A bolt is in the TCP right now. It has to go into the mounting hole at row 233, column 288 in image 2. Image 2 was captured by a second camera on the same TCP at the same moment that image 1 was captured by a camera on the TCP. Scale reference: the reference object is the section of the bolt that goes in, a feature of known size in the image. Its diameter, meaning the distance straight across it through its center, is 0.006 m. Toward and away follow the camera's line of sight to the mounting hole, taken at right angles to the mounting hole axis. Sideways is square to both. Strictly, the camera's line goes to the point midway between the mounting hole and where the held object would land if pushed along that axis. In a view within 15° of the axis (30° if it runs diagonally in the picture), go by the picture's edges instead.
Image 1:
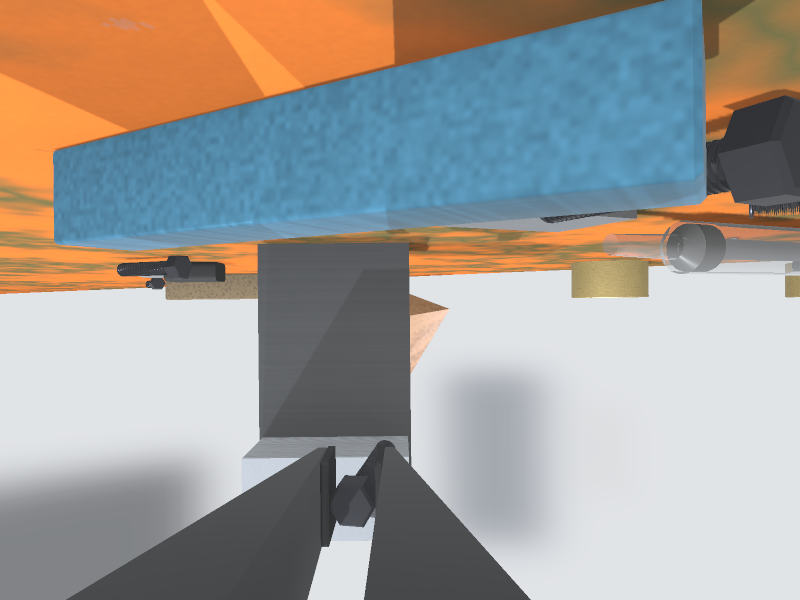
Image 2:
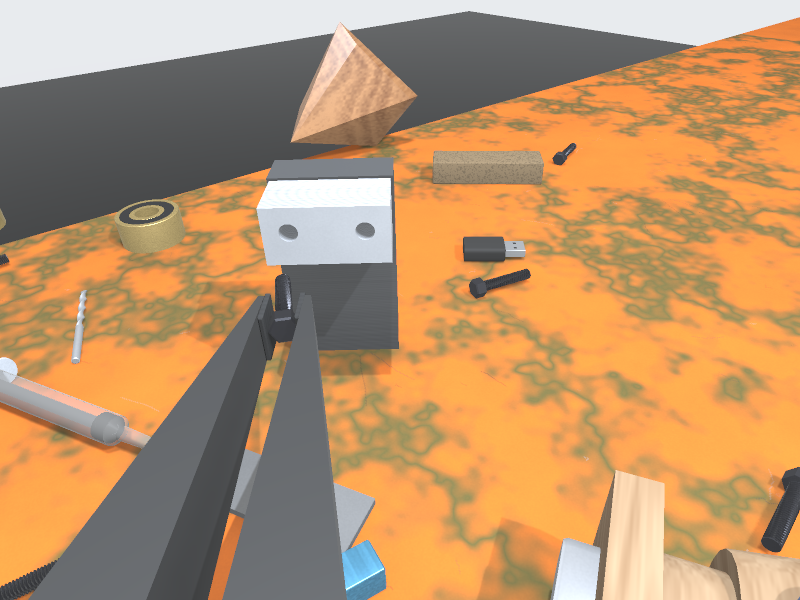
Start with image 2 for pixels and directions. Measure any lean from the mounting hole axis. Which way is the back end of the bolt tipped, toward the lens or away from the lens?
Toward the lens
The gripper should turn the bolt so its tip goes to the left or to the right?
So the tip goes to the right.
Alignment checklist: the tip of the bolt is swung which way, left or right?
left
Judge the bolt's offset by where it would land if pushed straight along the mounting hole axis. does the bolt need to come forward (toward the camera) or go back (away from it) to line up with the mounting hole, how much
forward, 17 mm
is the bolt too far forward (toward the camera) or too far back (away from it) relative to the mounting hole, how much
too far back, 17 mm
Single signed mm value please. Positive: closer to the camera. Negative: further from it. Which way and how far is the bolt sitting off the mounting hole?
-17
